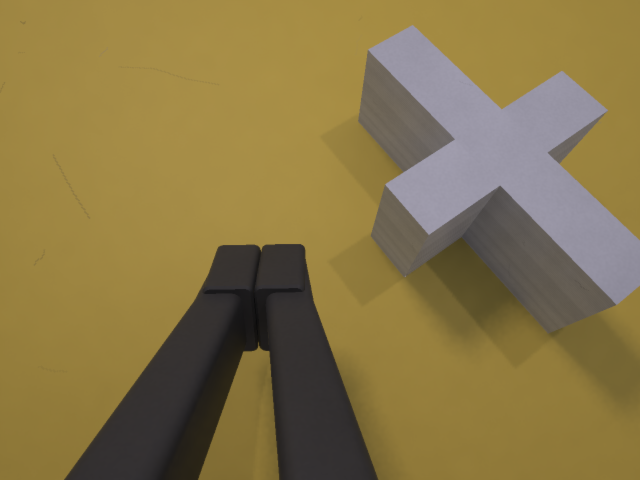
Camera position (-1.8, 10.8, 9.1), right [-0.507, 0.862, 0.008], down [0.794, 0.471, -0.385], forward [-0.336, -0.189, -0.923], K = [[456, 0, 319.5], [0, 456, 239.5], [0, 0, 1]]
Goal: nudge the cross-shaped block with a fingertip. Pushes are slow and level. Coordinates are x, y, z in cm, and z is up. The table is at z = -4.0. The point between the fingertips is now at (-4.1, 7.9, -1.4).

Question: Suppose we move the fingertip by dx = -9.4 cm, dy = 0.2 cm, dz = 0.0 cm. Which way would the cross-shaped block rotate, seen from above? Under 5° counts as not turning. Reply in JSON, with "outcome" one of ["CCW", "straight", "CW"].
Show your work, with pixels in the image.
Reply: The push goes from (263, 274) to (435, 29).
In the image, it goes mostly up.
The center of mass is at (479, 178). Projected to the push's height, it's at (491, 159).
The push's line passes left of the center of mass.
Pushing up, left of the center of mass, turns it clockwise.
Answer: {"outcome": "CW"}

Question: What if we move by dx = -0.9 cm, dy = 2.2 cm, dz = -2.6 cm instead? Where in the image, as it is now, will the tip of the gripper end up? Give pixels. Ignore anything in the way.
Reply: (352, 314)

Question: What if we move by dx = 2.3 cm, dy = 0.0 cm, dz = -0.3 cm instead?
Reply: (209, 360)
